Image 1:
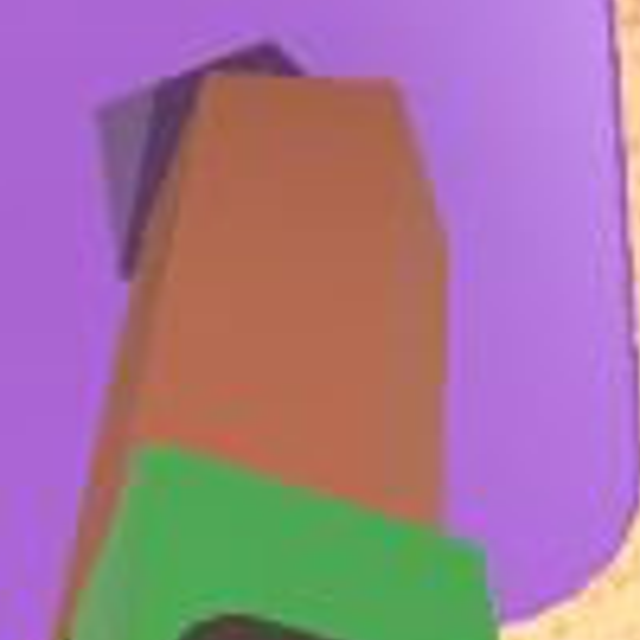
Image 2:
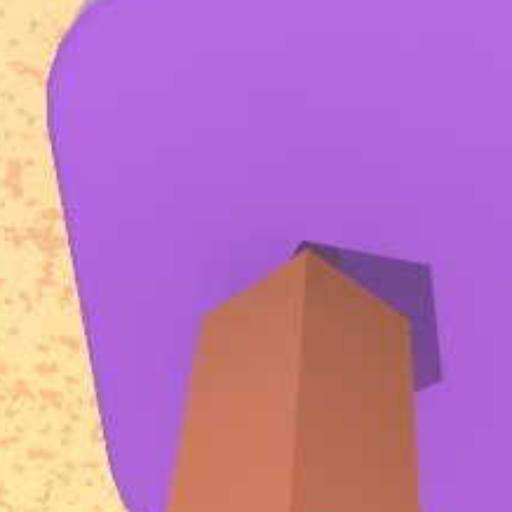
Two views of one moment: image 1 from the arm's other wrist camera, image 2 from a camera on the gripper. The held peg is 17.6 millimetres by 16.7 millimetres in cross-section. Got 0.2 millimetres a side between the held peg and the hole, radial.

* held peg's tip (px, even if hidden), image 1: [298, 190]
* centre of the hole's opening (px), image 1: [237, 183]
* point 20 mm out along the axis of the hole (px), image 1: [216, 362]
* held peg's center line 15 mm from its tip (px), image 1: [282, 323]
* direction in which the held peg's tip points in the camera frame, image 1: [0.03, -0.36, 0.93]
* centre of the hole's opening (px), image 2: [348, 332]
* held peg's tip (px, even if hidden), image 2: [305, 346]
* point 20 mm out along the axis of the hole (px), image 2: [340, 450]
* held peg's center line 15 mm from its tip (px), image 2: [300, 433]
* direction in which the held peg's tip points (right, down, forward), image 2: [-0.06, -0.35, 0.94]
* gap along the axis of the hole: 1.7 mm
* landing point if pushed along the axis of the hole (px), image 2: [306, 337]
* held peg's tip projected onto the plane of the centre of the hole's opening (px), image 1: [299, 177]

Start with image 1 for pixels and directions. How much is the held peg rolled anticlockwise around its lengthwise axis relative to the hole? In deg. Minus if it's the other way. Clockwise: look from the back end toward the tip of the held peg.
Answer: -26

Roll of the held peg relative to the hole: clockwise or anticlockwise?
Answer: clockwise

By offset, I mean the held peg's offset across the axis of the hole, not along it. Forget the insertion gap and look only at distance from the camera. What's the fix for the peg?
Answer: Move it away from the camera.

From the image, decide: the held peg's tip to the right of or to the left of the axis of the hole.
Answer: right

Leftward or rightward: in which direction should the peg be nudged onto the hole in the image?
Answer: Leftward
